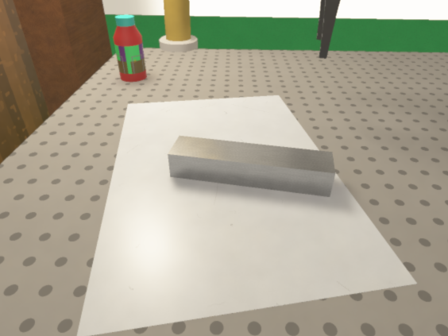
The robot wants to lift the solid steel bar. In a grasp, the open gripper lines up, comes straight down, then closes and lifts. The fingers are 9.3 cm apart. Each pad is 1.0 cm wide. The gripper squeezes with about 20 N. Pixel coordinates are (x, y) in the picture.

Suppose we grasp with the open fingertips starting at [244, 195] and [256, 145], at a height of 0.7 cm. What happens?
It's held firmly, and lifts cleanly.
